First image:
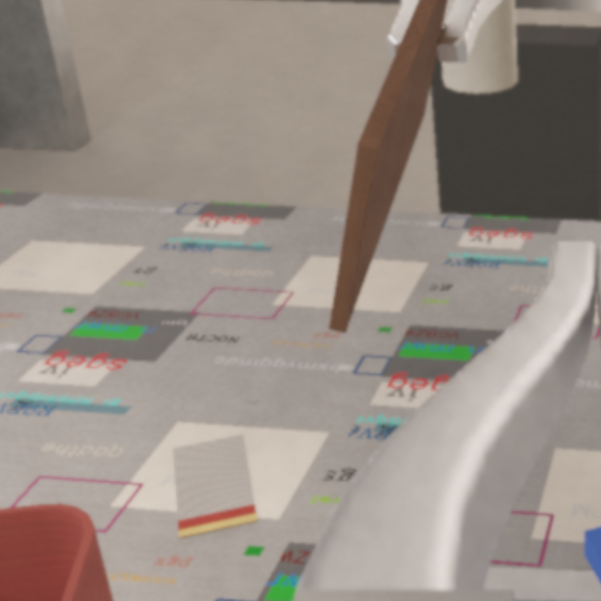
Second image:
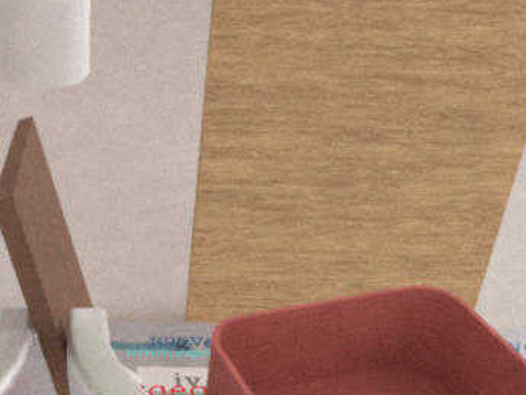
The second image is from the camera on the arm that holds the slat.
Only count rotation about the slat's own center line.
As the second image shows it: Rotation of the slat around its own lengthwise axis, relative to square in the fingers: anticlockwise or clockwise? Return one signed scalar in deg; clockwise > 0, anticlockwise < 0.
-17
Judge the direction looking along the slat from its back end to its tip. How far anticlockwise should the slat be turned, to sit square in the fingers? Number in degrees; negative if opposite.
-17
